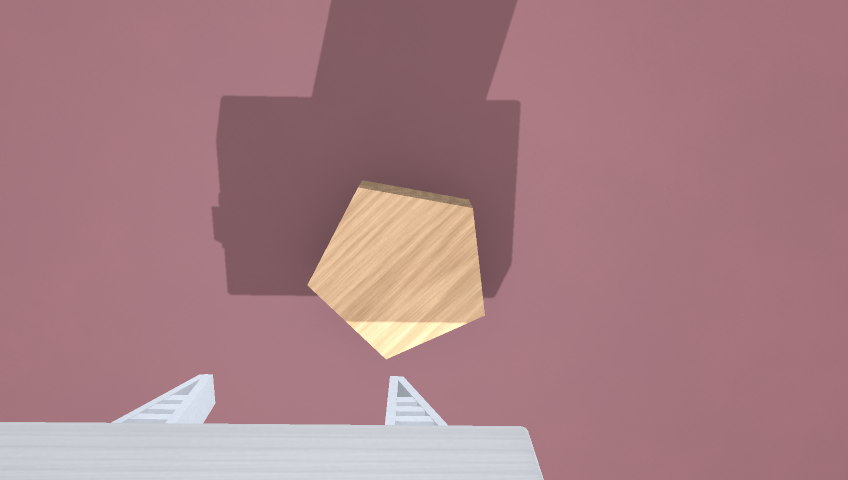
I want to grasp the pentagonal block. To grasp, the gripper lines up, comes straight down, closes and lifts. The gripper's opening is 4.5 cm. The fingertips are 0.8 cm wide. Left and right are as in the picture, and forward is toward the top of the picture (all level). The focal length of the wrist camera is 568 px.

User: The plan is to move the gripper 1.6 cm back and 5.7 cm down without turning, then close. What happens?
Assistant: A finger hits the pentagonal block on the way in.

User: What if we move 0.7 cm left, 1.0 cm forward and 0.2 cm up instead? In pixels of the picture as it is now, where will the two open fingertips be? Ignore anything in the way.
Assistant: (177, 357) and (359, 359)

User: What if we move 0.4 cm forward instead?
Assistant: (212, 375) and (389, 377)

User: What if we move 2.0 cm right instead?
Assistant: (292, 388) and (468, 390)

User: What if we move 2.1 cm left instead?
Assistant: (130, 389) and (307, 390)

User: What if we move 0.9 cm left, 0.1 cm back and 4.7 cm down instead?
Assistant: (237, 321) and (371, 323)

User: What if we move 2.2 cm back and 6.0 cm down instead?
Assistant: (276, 359) and (398, 360)

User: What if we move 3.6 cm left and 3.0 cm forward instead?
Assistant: (52, 279) and (239, 281)
